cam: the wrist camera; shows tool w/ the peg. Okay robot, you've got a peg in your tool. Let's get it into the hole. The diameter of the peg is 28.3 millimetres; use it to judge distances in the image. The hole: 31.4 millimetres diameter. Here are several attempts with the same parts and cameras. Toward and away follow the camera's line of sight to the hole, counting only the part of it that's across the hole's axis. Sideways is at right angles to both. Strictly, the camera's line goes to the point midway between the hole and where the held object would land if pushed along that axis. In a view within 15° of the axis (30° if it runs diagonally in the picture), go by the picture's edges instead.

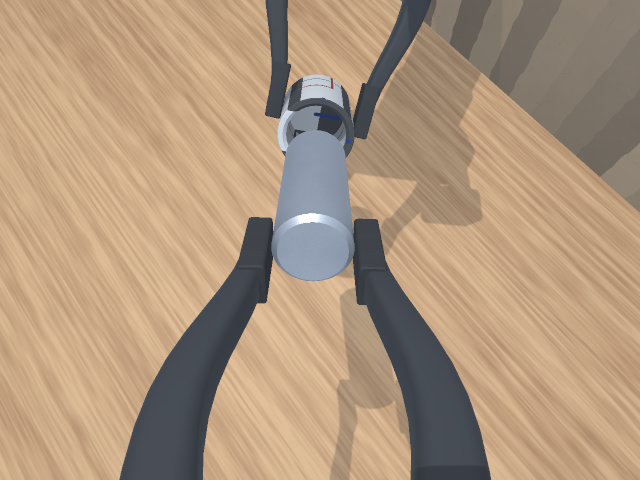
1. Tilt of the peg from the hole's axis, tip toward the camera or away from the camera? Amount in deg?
0 deg

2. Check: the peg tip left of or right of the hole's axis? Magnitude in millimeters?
0.0 mm

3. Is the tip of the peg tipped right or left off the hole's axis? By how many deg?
0 deg
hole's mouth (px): [316, 136]
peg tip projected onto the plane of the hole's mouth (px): [316, 136]

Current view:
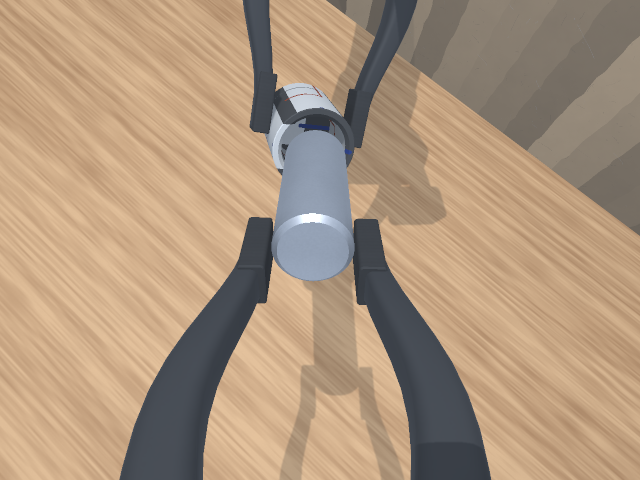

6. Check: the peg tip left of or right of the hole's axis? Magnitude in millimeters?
left, 1.1 mm

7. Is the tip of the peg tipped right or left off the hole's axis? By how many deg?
right, 12 deg
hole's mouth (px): [314, 150]
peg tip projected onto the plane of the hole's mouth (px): [314, 154]

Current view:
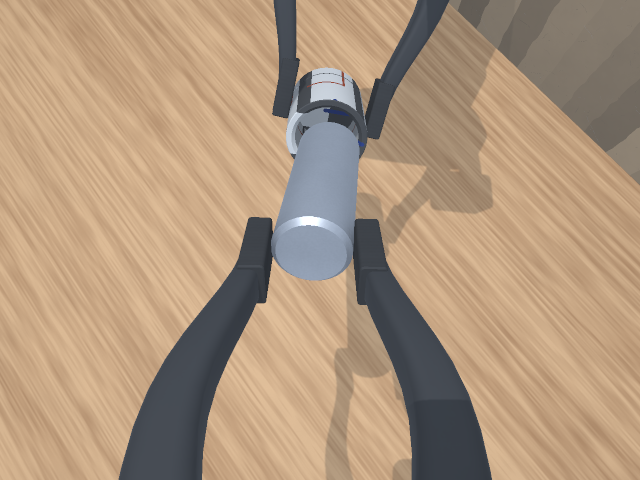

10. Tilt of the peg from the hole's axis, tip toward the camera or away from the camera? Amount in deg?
away, 1 deg

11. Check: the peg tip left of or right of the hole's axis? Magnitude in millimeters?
right, 1.2 mm

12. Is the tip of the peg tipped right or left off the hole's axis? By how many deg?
right, 5 deg
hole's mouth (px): [326, 139]
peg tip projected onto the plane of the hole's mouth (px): [329, 135]

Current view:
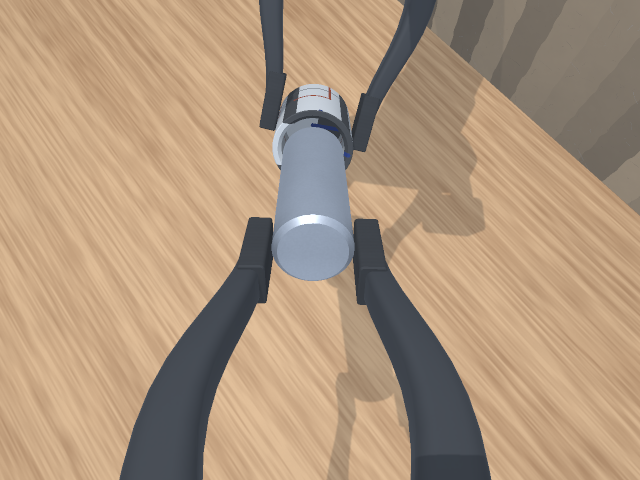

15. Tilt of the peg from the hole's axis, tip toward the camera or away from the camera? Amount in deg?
toward, 1 deg

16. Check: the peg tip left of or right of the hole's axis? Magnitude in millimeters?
right, 0.2 mm

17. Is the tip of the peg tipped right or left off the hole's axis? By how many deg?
left, 1 deg
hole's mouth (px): [312, 150]
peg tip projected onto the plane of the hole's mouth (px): [313, 144]

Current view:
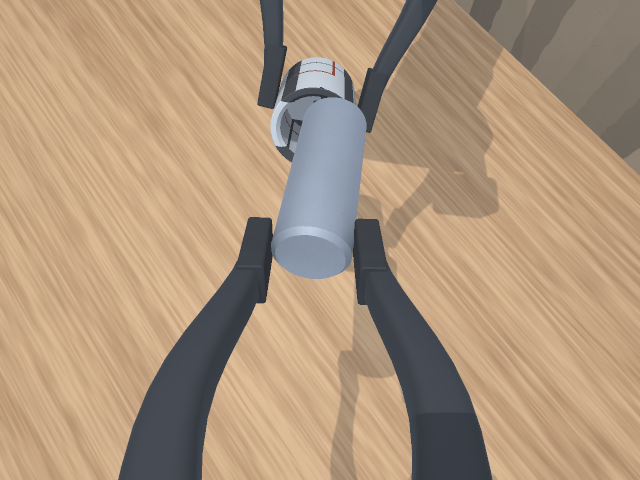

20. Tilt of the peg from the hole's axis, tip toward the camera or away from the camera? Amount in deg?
toward, 12 deg

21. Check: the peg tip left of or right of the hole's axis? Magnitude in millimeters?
right, 9.5 mm

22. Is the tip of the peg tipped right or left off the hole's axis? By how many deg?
right, 5 deg
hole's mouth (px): [313, 130]
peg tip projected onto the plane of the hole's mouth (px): [335, 118]

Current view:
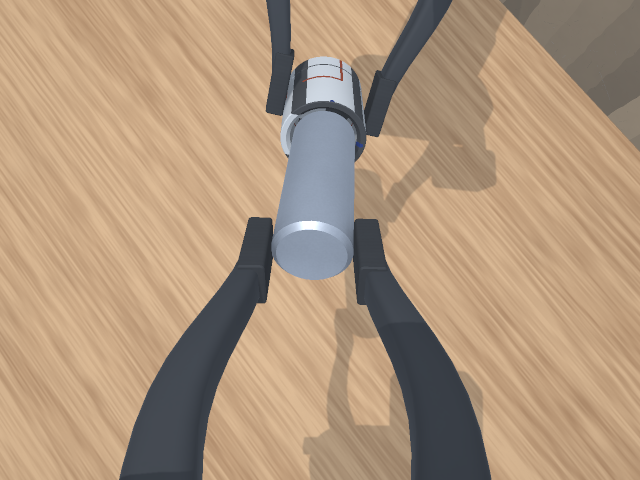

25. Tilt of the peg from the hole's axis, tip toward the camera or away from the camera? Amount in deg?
away, 3 deg

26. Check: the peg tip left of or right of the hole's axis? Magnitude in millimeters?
right, 0.4 mm

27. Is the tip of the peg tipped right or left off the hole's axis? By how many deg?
right, 3 deg
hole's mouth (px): [323, 140]
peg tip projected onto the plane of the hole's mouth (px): [324, 135]

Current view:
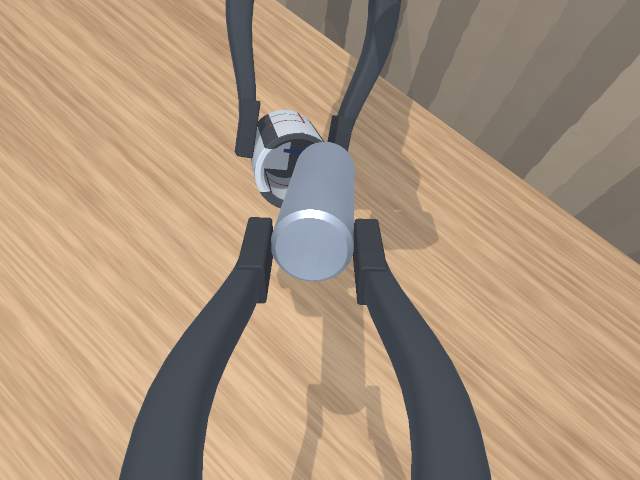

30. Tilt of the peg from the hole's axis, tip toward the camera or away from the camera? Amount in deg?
away, 8 deg

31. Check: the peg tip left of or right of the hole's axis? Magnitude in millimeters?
right, 13.5 mm

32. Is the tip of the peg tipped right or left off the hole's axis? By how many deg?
right, 14 deg
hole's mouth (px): [296, 173]
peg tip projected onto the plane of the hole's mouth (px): [323, 165]

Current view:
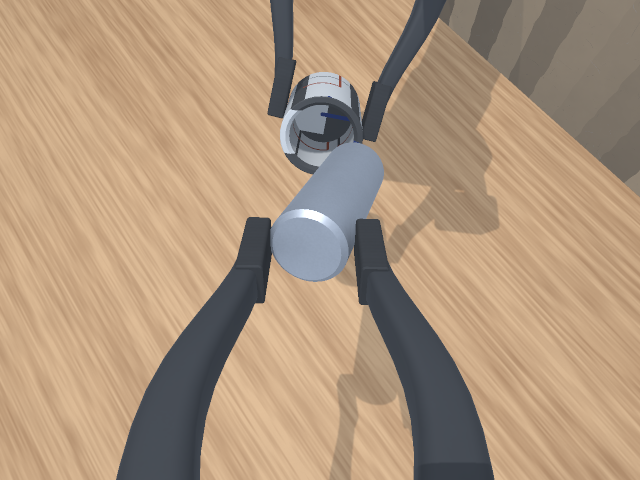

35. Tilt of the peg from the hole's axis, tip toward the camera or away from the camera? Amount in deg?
away, 5 deg

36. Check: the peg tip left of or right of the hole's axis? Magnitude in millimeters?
right, 16.3 mm

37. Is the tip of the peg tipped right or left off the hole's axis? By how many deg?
right, 14 deg
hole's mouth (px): [321, 138]
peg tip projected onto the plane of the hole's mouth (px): [354, 160]
